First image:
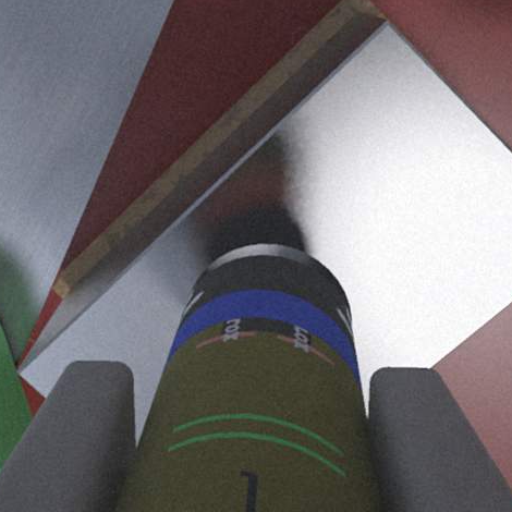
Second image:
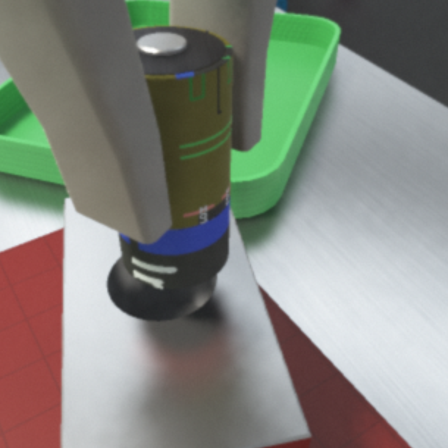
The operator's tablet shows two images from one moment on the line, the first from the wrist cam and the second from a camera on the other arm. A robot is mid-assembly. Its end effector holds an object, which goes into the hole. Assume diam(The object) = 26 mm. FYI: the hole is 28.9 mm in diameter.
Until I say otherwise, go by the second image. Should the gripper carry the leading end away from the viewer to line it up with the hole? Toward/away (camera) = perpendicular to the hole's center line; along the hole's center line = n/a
yes

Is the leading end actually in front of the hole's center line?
yes

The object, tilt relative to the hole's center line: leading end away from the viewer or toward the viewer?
toward

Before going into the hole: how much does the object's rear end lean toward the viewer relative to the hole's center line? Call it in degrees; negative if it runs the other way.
-2.4

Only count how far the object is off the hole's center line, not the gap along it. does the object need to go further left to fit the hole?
yes

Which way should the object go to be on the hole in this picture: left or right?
left

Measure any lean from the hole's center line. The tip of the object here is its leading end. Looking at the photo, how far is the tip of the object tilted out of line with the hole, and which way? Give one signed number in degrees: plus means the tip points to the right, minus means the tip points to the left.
-1.7°
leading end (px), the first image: (266, 333)
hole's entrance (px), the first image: (267, 322)
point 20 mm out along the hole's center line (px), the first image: (268, 400)
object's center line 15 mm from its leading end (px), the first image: (260, 400)
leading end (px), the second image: (175, 251)
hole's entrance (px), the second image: (162, 277)
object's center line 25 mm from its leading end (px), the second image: (169, 164)
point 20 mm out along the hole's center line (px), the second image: (154, 219)
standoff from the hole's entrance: 11.8 mm
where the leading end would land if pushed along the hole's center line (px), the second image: (179, 284)
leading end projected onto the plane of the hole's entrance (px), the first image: (266, 294)
